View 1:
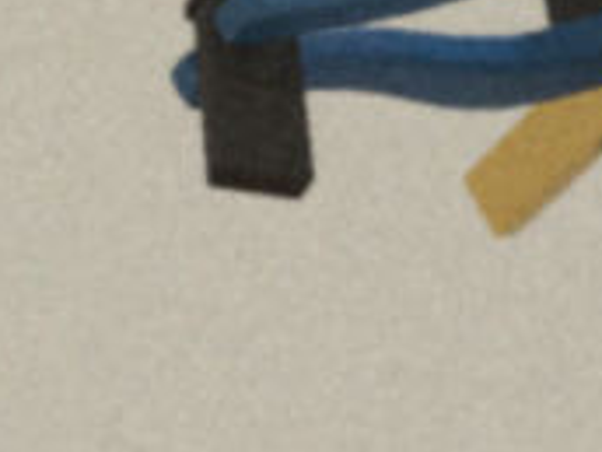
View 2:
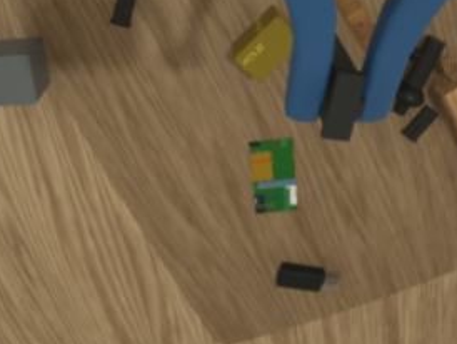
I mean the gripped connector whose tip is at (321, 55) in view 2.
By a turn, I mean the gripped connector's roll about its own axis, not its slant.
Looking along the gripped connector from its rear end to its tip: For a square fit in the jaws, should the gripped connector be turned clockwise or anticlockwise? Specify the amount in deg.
Anticlockwise, 7°

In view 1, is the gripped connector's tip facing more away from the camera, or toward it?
Toward

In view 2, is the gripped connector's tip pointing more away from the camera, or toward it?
Away
